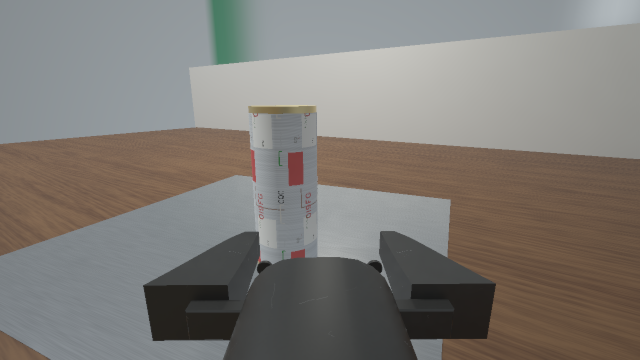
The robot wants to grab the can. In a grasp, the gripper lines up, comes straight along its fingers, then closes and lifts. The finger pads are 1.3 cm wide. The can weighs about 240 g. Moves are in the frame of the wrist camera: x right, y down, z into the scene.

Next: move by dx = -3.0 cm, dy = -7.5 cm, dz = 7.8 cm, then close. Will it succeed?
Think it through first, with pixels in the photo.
Open fingertips: [241, 124] and [321, 124]
Their height above the table: 12.0 cm
Way in: clear.
The fingers overlap it by 2.1 cm from their tips.
Width at the pads: 5.0 cm
Once gripped, the pads press on it about 15° from head-on.
Weight: about 240 g
Center of mass: [285, 187]
The pads can hold that.
Answer: Yes.
